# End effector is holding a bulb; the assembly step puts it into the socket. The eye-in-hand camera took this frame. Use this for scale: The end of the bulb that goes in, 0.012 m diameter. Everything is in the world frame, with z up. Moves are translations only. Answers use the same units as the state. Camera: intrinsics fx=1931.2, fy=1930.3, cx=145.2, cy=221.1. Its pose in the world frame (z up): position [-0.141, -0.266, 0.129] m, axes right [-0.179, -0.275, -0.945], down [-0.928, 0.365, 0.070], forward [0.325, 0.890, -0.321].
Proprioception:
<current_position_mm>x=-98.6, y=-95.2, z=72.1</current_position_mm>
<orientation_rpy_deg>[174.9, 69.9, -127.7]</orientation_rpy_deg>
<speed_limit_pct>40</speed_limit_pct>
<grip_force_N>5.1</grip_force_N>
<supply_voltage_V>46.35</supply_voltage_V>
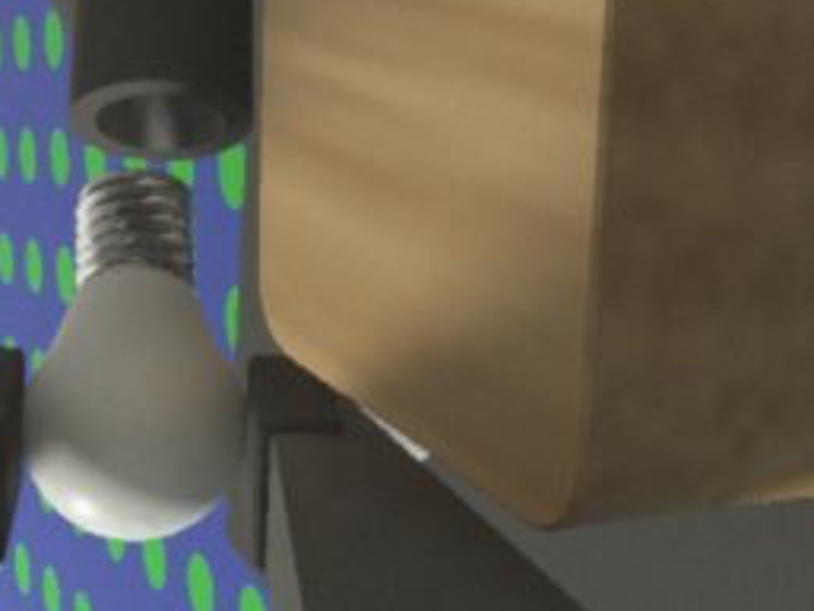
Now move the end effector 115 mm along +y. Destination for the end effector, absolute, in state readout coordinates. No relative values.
x=-98.6, y=19.8, z=72.1
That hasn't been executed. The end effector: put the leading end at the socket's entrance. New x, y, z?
x=-93.8, y=-102.5, z=70.9
